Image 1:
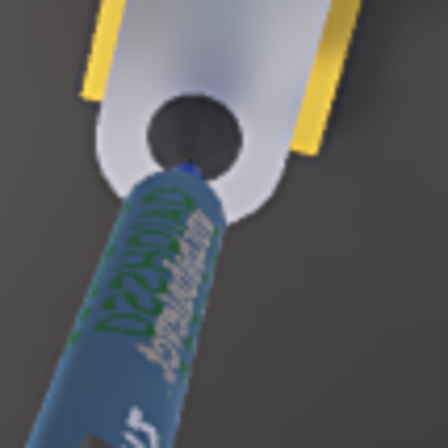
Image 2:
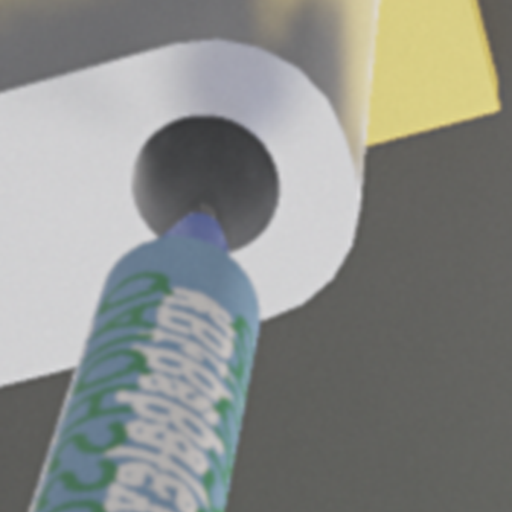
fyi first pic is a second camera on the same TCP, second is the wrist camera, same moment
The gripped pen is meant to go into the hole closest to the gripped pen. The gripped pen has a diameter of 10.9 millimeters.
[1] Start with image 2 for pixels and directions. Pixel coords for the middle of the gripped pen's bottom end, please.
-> [205, 211]

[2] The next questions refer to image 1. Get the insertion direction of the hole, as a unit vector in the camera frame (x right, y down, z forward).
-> [0.07, -0.52, 0.85]

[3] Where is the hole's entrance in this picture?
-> [194, 139]

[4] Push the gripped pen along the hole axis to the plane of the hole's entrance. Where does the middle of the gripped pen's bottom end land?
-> [196, 145]

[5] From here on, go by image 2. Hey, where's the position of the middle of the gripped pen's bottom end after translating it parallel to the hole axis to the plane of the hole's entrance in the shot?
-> [212, 179]

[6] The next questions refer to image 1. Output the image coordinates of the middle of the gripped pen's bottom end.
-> [191, 164]

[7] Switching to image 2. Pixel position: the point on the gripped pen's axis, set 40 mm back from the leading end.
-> [134, 489]

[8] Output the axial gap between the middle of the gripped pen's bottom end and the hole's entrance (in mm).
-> 6.1 mm

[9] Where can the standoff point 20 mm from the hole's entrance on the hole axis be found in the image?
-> [178, 297]

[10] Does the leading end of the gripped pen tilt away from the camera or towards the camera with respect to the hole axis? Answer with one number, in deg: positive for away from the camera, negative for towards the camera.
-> -1

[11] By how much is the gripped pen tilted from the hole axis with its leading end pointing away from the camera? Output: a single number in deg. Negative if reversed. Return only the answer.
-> -1

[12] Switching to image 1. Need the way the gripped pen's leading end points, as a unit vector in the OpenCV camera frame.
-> [0.08, -0.50, 0.86]

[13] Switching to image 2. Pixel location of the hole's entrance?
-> [205, 186]

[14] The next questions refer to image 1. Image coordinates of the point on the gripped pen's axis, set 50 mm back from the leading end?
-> [125, 370]

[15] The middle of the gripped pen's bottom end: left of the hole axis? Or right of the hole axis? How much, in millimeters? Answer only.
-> right, 0.4 mm

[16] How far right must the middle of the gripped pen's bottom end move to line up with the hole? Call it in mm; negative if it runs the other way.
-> -0.4

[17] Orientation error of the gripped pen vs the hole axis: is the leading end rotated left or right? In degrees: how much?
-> right, 1°
